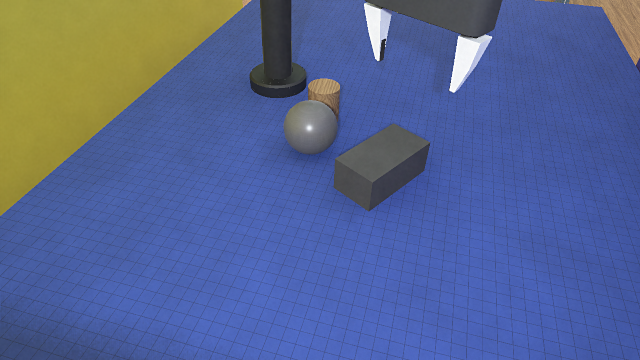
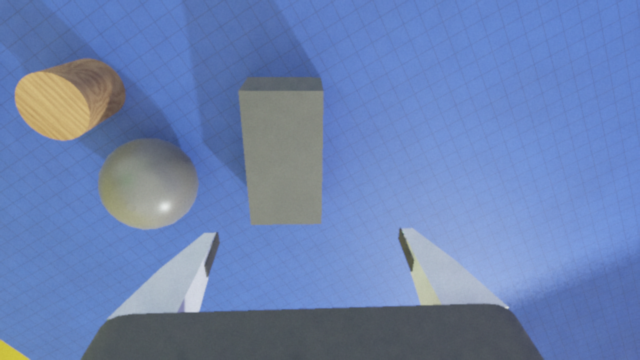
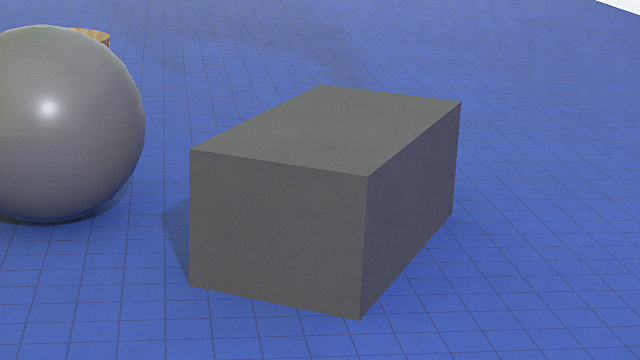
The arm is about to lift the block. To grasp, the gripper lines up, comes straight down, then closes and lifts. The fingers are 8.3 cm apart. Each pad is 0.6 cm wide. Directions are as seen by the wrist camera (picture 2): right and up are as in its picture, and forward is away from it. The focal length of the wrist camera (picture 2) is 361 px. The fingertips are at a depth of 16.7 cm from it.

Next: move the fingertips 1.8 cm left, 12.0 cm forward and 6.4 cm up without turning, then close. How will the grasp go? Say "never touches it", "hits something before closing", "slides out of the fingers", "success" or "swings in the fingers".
success

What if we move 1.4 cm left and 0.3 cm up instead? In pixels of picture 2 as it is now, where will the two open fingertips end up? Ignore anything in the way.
(188, 230) and (368, 226)

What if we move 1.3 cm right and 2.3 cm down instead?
(248, 288) and (427, 283)
